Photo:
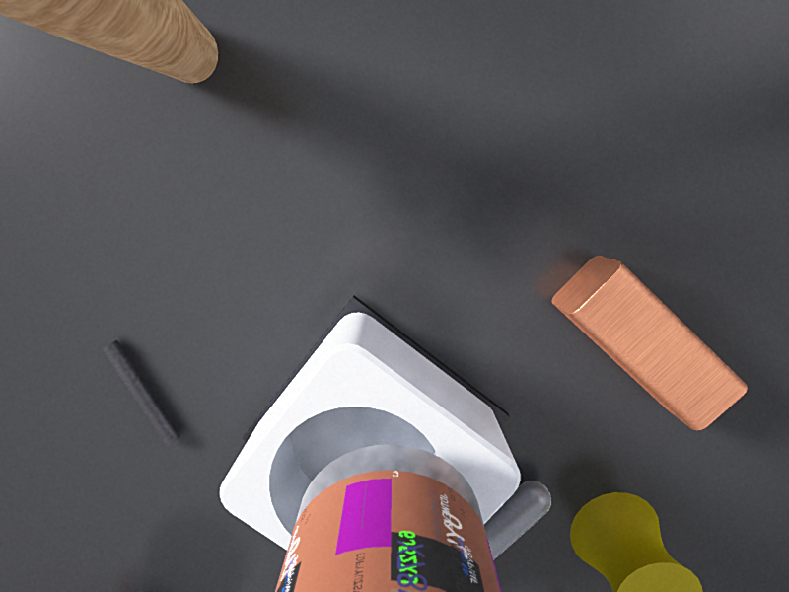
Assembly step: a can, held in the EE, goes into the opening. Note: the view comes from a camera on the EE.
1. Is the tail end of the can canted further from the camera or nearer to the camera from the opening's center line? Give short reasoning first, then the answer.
Leading end at (389, 520)
20 mm back along its center line: (388, 580)
If it were straight, that would be at (388, 578)
The difference has a component of 2.1 px further from the camera
At about 3.59 px/mm, that's 2.1 / 3.59 = 0.6 mm
Its tail end leans asin(0.6 / 20) = 2° that way, so its leading end points nearer to the camera
Answer: further
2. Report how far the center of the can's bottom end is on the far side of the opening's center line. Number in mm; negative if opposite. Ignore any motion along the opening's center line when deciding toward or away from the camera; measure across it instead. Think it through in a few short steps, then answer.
Leading end at (389, 520), opening at (357, 488)
Gap along the axis ≈ 7.7 mm
Pushed straight in, it lands at (390, 503)
Its miss has a component of 12.5 px further from the camera
Scale that way ≈ 3.03 px/mm
Offset = 12.5 / 3.03 = 4.1 mm
Answer: 4.1
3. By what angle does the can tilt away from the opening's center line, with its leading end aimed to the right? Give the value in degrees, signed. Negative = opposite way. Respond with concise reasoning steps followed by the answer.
Leading end at (389, 520)
20 mm back along its center line: (388, 580)
If it were straight, that would be at (388, 578)
The difference has a component of 0.5 px to the right
At about 4.24 px/mm, that's 0.5 / 4.24 = 0.1 mm
Its tail end leans asin(0.1 / 20) = 0° that way
Answer: 0
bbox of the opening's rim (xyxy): [269, 406, 445, 563]
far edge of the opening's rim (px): (351, 563)
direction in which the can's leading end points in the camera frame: [0.00, -0.25, 0.97]
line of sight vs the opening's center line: 35°
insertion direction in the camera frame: [0.01, -0.22, 0.98]
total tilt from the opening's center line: 2°
